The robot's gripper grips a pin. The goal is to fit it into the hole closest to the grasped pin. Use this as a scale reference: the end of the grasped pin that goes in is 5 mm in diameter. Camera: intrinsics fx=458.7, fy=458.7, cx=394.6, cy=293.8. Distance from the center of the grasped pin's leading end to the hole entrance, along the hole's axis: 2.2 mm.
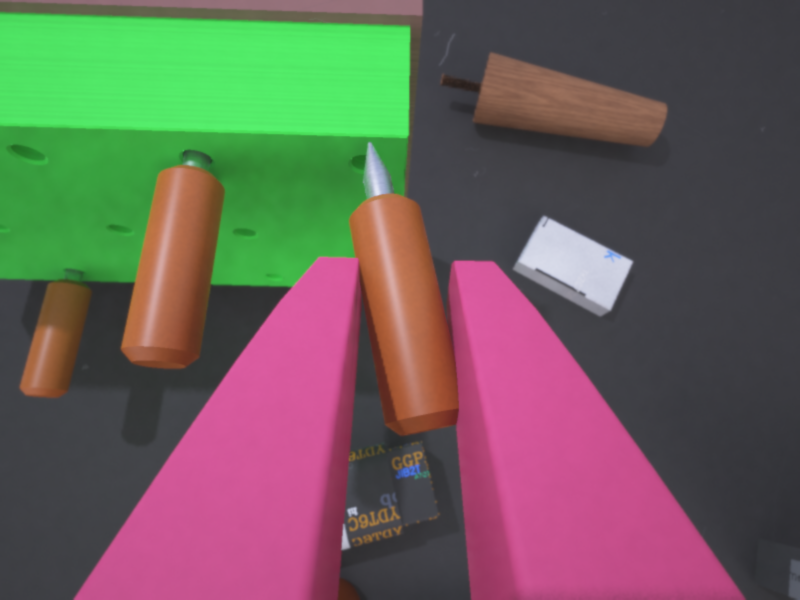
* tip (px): x=369, y=143
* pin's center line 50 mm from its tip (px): x=425, y=416
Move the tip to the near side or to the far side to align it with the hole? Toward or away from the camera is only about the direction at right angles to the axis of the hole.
far side
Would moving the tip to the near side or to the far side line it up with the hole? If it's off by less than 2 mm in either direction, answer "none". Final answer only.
far side
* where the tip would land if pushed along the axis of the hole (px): x=370, y=133
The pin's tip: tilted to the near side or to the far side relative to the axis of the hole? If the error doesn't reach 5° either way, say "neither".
neither
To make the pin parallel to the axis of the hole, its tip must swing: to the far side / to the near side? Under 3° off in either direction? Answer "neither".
neither
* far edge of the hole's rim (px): x=364, y=172
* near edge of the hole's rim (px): x=365, y=156
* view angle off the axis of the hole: 56°
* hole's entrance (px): x=364, y=165
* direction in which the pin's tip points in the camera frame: [-0.19, -0.93, 0.31]
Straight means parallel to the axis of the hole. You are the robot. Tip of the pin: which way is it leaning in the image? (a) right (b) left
b
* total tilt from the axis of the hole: 12°
